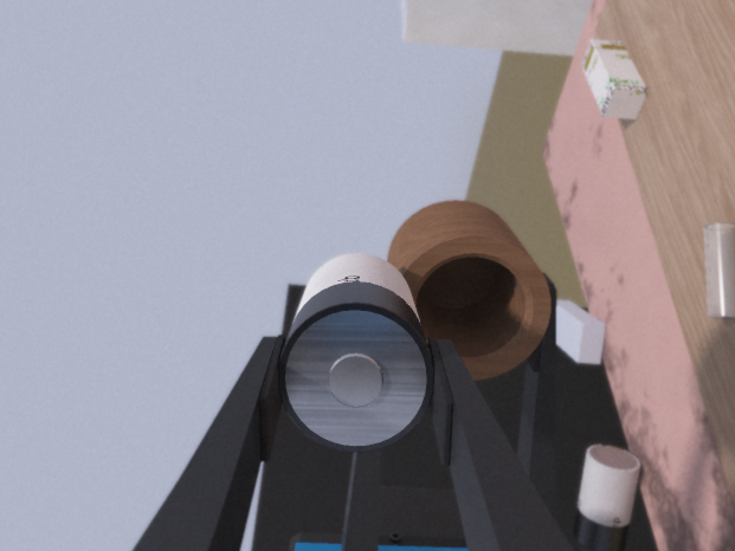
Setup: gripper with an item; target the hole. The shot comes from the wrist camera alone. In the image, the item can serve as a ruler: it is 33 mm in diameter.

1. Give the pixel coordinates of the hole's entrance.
(471, 311)

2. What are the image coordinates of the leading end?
(357, 306)

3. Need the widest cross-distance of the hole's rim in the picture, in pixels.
111 px

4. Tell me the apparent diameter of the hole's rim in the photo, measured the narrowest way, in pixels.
100 px

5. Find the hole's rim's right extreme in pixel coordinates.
(526, 301)

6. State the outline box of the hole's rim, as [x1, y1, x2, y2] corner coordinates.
[416, 259, 526, 360]

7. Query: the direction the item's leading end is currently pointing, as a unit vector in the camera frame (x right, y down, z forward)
[0.04, -0.14, 0.99]

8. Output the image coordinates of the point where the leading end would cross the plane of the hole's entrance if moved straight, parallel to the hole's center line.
(357, 302)

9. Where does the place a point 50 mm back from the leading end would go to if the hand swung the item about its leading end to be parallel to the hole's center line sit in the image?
(357, 395)

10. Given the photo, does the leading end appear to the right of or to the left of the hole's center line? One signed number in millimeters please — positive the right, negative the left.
-33.3

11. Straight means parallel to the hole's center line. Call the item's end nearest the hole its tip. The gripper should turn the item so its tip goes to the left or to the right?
So the tip goes to the right.

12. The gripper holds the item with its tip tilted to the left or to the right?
The tip is tilted to the left.

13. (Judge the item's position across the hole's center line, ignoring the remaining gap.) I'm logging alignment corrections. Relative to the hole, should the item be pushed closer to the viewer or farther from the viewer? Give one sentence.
It should be pushed farther from the viewer.

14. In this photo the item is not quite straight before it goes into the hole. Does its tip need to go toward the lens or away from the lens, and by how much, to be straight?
Toward the lens, 9°

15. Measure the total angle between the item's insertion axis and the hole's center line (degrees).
9°
